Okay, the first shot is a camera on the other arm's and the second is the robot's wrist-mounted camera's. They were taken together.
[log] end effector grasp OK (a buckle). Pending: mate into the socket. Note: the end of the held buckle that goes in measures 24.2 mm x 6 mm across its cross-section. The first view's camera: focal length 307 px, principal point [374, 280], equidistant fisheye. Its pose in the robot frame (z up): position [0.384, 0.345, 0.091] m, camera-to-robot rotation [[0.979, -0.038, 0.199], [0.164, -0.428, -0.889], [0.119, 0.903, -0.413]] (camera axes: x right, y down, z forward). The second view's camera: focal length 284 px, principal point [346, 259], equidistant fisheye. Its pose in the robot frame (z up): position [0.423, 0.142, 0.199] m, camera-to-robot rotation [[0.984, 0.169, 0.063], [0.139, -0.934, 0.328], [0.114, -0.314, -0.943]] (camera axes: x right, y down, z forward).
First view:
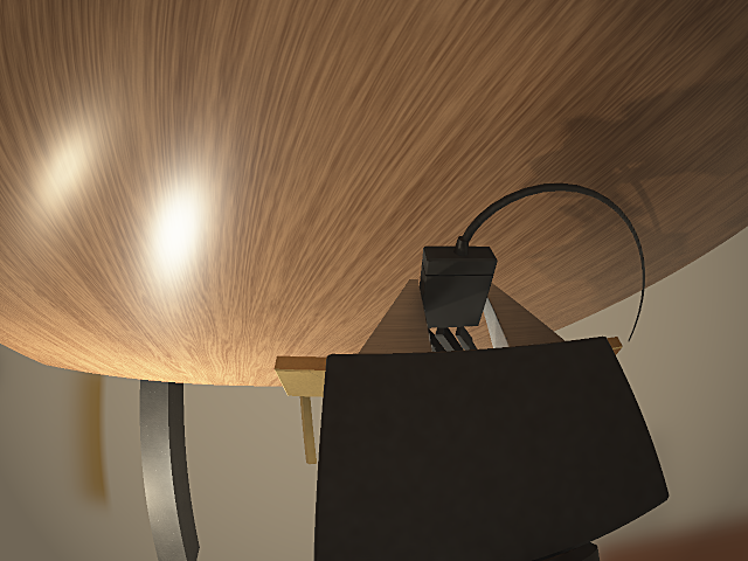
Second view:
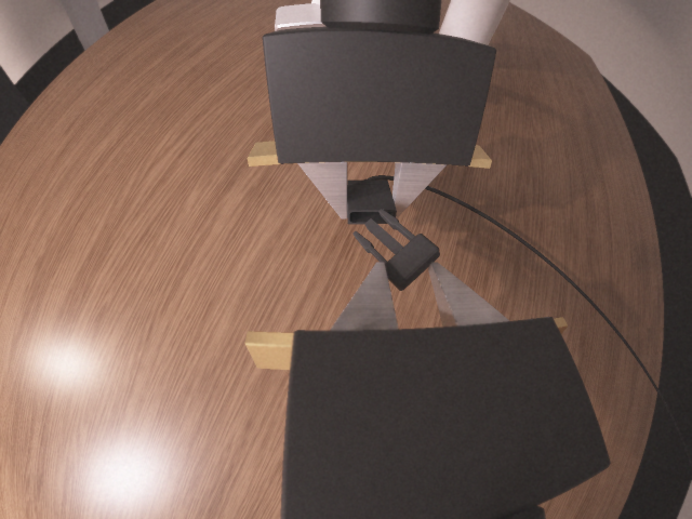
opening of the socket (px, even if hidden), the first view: [447, 319]
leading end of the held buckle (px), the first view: [440, 330]
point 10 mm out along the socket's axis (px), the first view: [444, 333]
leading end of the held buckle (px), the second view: [368, 223]
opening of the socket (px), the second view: [372, 217]
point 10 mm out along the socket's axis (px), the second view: [373, 227]
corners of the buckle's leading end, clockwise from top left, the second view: [352, 233], [381, 208], [384, 214], [356, 238]
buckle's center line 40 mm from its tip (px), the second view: [417, 267]
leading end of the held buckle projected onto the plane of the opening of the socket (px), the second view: [367, 216]
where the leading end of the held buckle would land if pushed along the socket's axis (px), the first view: [442, 320]
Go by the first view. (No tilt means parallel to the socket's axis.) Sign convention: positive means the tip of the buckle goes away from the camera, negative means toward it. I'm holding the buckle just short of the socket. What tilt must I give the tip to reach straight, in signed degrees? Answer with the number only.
13
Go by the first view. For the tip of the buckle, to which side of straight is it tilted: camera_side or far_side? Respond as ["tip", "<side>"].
["tip", "camera_side"]
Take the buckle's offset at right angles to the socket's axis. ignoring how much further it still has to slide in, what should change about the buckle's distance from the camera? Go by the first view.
make it farther
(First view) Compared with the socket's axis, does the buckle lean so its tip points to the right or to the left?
left
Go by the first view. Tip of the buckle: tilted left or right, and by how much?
Left by 30°
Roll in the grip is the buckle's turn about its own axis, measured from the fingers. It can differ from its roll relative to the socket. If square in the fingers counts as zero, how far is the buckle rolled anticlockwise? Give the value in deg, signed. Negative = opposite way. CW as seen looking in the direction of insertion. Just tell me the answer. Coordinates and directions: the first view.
27
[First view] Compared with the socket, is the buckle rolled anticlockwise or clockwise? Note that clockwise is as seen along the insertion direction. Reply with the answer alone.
anticlockwise
